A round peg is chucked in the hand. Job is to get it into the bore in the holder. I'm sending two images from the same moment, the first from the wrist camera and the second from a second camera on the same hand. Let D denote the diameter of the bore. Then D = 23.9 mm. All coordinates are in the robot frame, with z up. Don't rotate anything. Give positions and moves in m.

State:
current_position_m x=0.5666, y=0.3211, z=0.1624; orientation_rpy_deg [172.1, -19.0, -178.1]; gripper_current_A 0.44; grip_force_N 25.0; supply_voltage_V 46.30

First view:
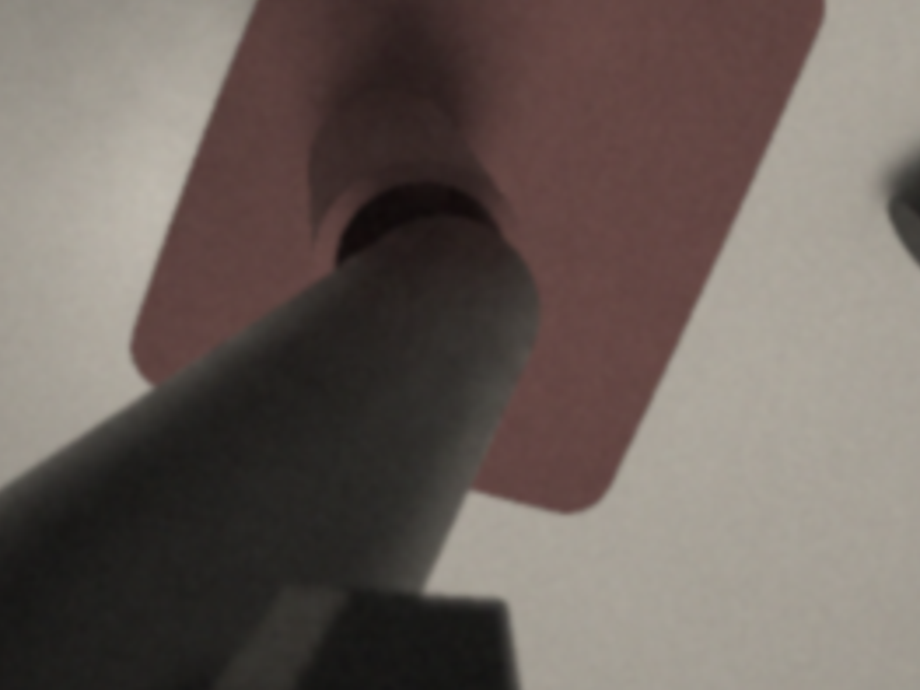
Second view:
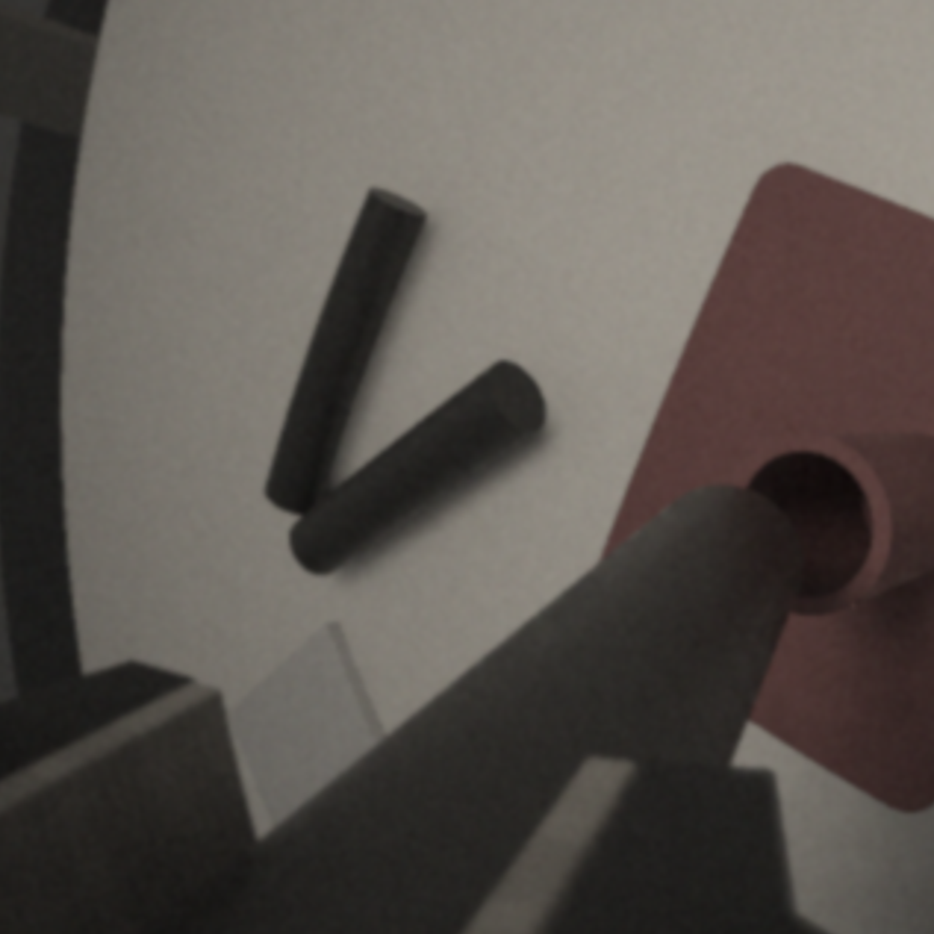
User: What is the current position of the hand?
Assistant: x=0.5666, y=0.3211, z=0.1624
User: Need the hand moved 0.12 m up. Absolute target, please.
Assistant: x=0.5666, y=0.3211, z=0.2824
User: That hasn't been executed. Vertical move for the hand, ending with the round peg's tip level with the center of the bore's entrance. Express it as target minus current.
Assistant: x=0.0000, y=0.0000, z=-0.0241
